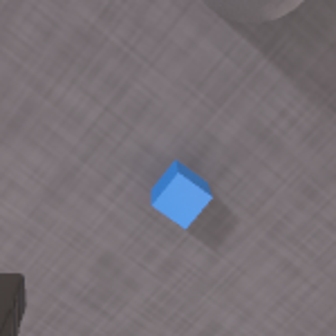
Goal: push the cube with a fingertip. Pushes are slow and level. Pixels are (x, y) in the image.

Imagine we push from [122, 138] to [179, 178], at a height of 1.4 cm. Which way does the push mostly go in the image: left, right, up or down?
right

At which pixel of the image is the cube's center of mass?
[180, 193]

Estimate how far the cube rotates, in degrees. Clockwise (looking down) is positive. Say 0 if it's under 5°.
32
